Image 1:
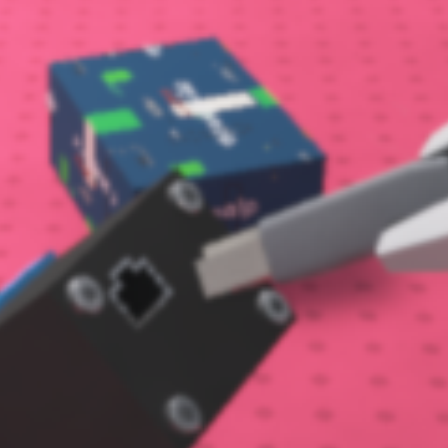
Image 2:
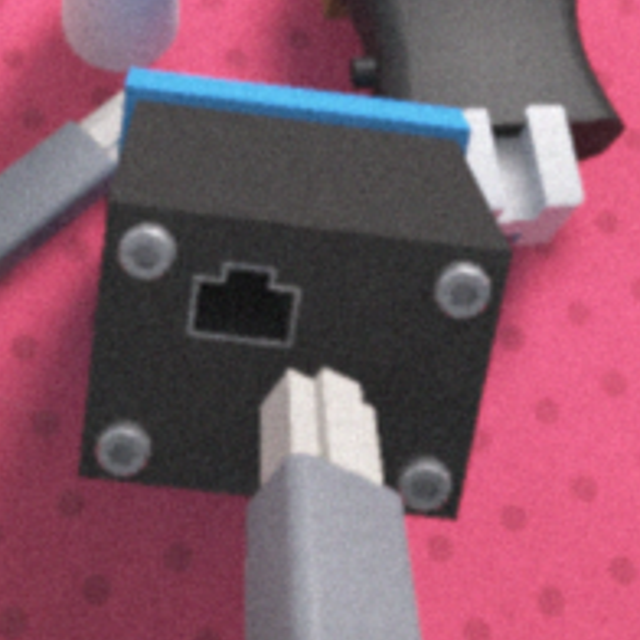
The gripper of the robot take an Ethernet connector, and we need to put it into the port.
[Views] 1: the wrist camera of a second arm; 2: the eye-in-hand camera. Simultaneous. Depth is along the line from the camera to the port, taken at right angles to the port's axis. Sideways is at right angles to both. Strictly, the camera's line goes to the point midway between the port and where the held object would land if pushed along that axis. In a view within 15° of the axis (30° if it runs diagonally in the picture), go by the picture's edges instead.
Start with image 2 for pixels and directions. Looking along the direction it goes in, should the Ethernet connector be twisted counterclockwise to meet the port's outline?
Yes.
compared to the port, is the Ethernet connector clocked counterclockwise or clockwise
clockwise
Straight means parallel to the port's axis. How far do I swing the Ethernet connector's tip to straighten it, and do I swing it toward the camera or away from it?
11°, away from the camera
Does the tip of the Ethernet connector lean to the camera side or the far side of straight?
It leans to the camera side, by 11°.
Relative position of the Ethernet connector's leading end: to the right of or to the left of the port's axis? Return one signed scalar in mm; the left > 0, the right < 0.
-8.3
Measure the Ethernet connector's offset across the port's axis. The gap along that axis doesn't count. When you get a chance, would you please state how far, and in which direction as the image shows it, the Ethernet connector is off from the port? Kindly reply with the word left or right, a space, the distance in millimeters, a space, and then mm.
right 8.3 mm
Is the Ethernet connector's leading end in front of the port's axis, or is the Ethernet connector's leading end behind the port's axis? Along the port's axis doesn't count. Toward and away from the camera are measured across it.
Behind
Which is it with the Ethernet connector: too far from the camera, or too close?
Too far from the camera, 8.4 mm.
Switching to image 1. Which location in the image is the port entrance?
(140, 293)
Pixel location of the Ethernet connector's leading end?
(218, 276)
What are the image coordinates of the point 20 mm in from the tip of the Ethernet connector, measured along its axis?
(310, 242)
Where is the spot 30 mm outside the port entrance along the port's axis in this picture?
(254, 216)
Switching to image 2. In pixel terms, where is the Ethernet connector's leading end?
(316, 406)
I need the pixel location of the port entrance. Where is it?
(243, 311)
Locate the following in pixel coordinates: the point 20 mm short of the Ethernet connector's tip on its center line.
(326, 540)
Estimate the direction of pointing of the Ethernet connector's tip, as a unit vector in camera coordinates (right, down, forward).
[0.00, -0.45, 0.89]
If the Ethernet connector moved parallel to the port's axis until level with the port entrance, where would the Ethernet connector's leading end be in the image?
(312, 369)
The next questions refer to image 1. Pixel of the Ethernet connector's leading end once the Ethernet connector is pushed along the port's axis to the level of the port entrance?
(187, 296)
